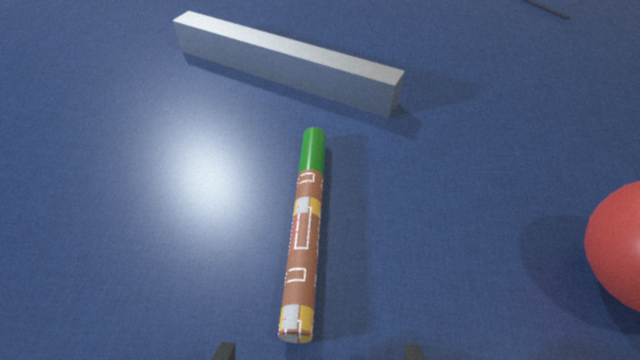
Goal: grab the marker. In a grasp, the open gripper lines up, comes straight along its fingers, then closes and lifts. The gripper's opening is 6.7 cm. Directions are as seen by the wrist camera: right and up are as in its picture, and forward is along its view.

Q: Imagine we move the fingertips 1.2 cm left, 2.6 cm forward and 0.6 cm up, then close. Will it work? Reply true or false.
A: true
